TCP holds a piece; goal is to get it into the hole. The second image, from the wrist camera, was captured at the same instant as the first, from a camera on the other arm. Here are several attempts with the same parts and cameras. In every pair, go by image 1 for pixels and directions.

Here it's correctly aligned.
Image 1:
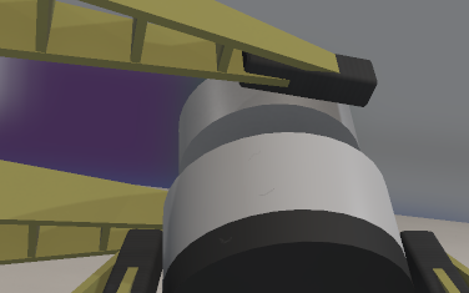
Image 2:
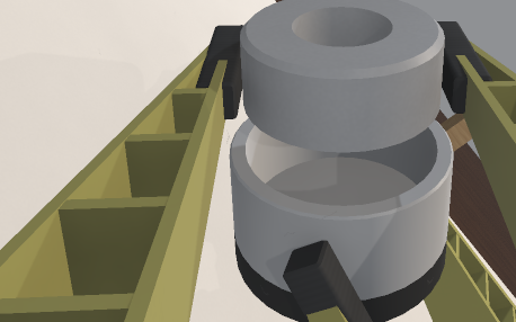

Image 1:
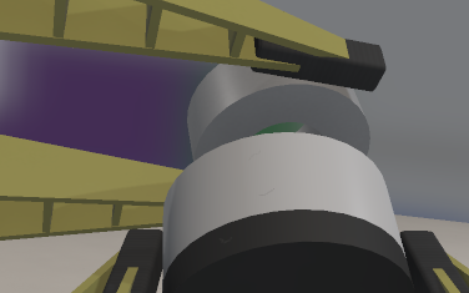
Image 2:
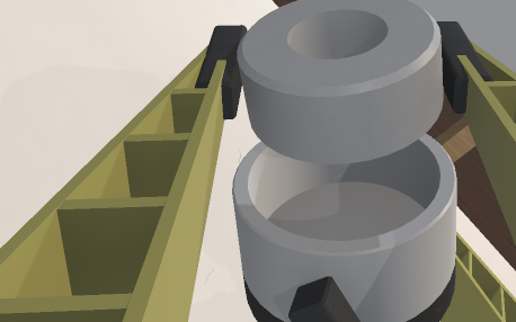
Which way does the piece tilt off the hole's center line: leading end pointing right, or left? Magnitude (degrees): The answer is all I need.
5.4° right
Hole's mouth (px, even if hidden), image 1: (276, 212)

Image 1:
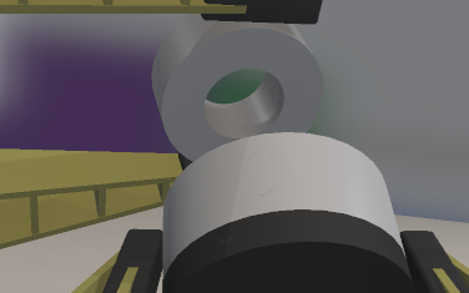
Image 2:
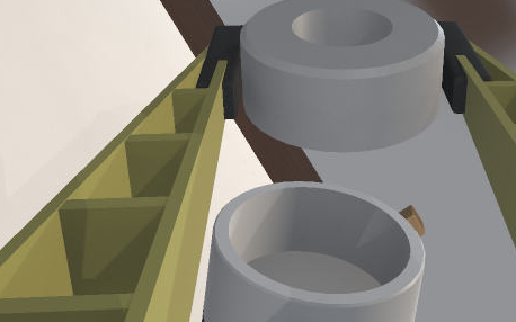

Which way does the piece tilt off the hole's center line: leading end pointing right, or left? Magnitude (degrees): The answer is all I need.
11.4° right
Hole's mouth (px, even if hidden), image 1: (276, 212)

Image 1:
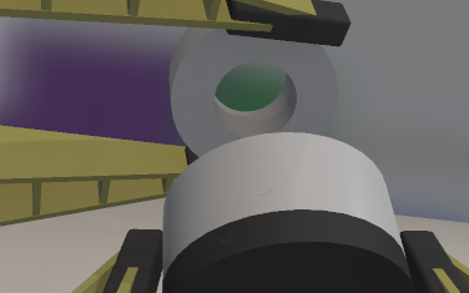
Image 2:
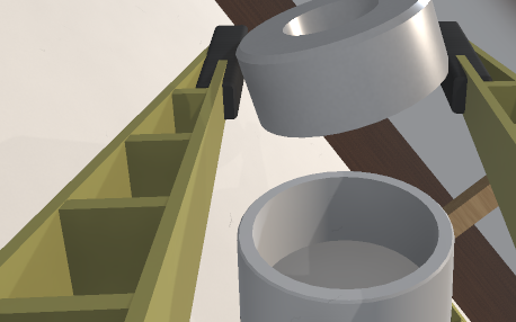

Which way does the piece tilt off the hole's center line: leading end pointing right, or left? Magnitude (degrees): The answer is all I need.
4.7° right
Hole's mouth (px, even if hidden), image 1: (276, 212)

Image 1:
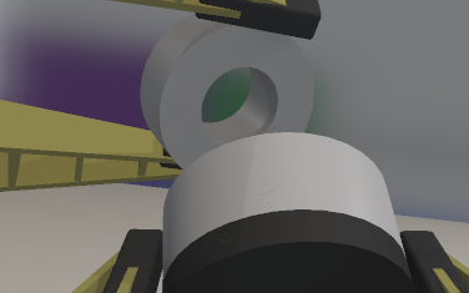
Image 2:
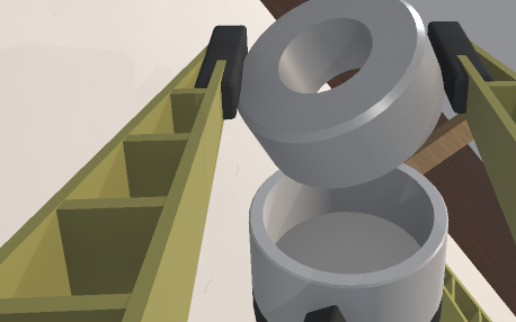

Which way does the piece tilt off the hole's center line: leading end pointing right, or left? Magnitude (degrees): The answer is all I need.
22.3° right
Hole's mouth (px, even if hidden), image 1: (276, 212)

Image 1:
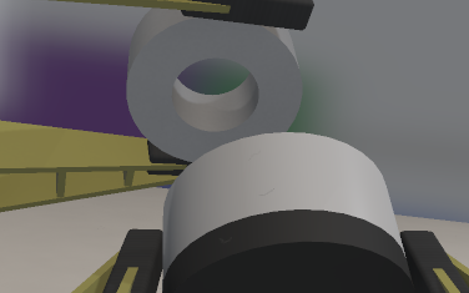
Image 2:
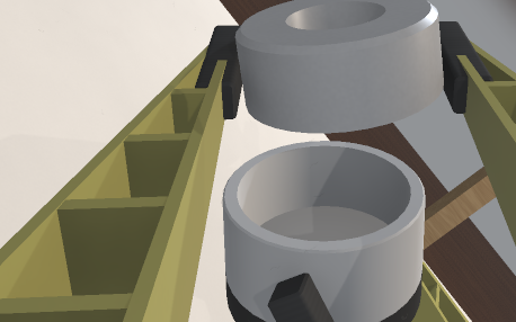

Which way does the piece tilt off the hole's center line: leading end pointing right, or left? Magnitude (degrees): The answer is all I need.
1.3° right
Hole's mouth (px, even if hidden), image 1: (276, 212)
